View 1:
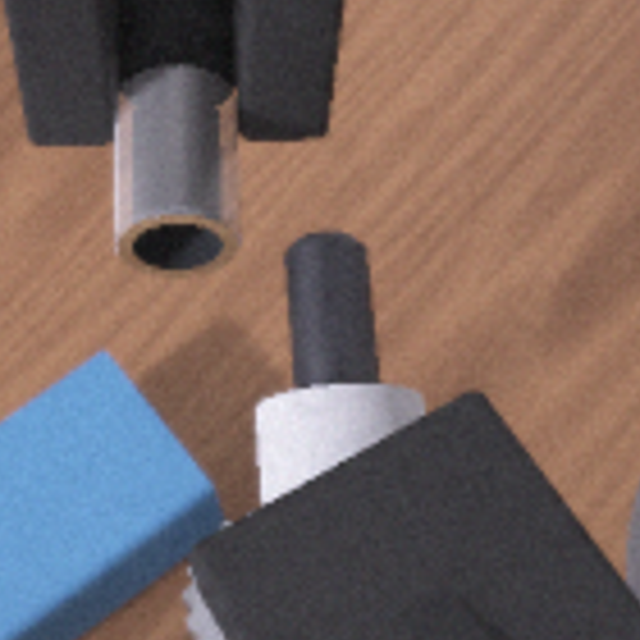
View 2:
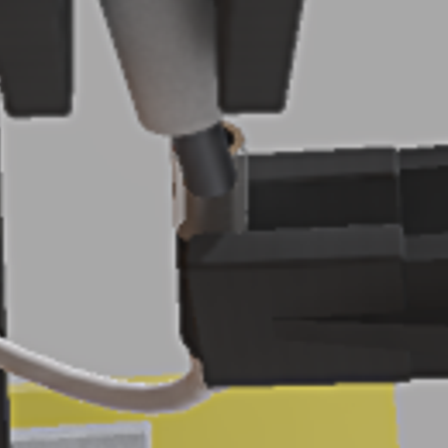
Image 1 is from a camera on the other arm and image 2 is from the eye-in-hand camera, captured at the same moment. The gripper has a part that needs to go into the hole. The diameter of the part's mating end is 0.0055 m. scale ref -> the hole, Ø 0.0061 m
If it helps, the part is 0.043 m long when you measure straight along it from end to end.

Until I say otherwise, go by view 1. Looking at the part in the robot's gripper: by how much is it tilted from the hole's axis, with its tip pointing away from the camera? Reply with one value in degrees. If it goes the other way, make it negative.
-12
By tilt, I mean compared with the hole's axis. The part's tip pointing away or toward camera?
toward
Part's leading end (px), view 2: (213, 187)
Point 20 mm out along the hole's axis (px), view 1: (180, 533)
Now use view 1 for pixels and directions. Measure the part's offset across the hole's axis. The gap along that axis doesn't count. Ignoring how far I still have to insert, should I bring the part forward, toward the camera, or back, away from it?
I should bring it back.
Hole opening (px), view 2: (208, 139)
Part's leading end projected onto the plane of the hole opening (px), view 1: (323, 233)
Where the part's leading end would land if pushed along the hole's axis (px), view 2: (213, 191)
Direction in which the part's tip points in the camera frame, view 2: [0.25, 0.80, 0.54]
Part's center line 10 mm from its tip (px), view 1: (337, 390)
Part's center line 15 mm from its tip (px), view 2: (178, 71)
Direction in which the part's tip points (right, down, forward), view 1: [-0.05, -0.91, 0.42]
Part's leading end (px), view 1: (324, 241)
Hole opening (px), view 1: (177, 246)
